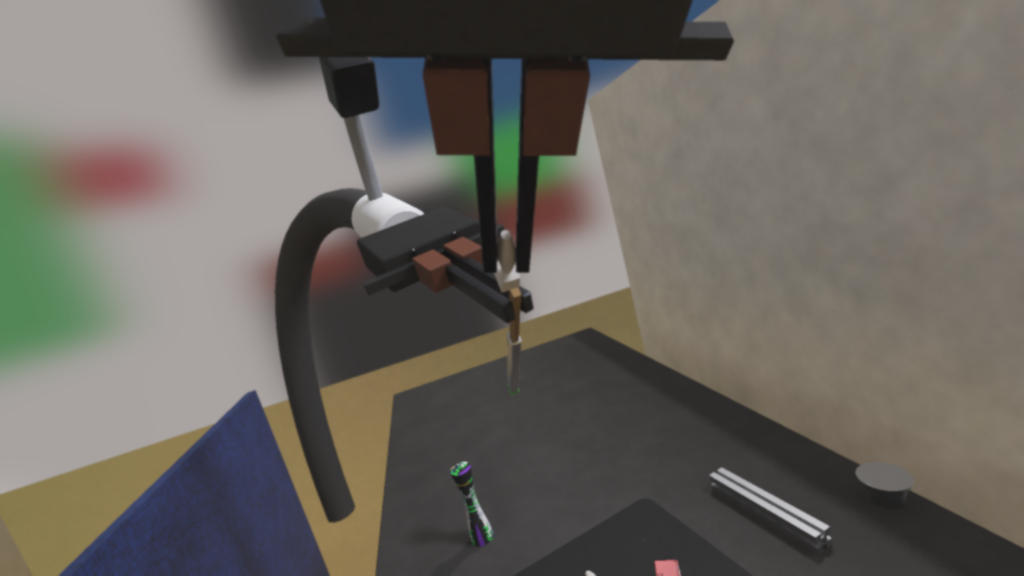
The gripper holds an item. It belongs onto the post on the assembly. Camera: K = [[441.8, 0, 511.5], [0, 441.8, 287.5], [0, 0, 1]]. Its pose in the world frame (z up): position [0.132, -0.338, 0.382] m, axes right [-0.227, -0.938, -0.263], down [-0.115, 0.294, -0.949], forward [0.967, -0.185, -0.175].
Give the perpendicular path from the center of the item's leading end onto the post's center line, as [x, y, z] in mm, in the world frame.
[0.5, -5.0, 0.6]
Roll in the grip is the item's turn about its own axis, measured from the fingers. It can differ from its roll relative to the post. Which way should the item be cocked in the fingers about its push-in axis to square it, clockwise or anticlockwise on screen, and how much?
clockwise, 20°
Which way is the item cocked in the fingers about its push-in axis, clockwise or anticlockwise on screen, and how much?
anticlockwise, 20°
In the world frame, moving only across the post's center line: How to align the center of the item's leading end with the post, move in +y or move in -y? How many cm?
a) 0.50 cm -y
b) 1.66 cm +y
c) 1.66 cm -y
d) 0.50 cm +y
a
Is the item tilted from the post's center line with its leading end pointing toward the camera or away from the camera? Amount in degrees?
away, 5°
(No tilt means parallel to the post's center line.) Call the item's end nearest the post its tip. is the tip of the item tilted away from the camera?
yes
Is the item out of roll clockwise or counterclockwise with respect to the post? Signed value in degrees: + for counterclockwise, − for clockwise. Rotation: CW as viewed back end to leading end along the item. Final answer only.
-1
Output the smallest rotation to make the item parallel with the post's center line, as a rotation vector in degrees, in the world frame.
[1, 5, 2]
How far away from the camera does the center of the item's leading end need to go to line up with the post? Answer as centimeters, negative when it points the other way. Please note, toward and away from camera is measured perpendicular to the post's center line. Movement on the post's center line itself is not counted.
0.25
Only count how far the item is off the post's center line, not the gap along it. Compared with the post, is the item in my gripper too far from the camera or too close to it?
It's too close to the camera.
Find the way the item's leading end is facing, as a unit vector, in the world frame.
[0.82, -0.03, -0.58]
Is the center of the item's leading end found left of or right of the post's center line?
left
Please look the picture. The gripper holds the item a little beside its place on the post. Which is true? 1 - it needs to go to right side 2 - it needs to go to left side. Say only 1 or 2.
1
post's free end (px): [515, 290]
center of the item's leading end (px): [506, 279]
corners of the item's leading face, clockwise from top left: [493, 272], [511, 266], [520, 286], [501, 292]
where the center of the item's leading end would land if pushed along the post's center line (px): [507, 294]
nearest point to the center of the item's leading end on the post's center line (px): [515, 275]
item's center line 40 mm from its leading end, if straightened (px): [506, 229]
